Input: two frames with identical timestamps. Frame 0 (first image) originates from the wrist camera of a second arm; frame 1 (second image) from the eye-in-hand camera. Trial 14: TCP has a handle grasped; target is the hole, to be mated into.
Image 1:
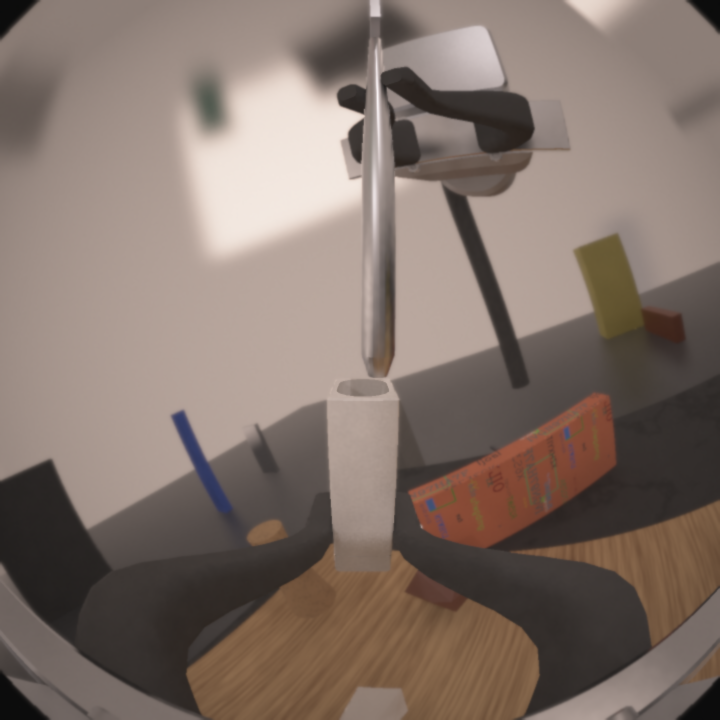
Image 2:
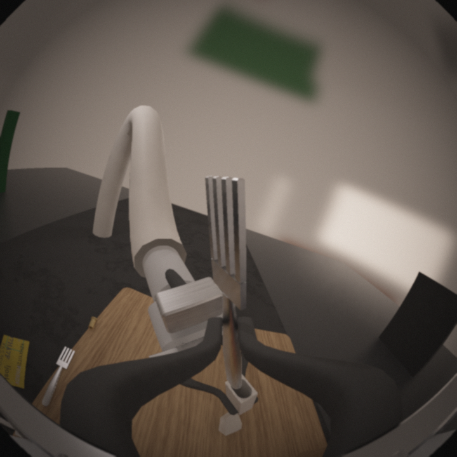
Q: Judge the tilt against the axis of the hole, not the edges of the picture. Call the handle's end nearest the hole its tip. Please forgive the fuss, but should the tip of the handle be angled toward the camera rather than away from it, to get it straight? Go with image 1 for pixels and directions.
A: Yes
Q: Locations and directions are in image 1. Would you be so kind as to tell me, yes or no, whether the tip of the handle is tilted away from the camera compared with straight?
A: Yes
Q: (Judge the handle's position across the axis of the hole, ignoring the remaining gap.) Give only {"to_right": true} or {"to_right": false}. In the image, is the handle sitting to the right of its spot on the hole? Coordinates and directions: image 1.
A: {"to_right": true}
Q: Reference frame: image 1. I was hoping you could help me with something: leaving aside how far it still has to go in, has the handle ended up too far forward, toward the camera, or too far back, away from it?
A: forward
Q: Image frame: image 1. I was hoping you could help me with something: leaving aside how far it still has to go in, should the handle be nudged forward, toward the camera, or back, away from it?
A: back
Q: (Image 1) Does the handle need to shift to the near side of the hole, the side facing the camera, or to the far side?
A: far
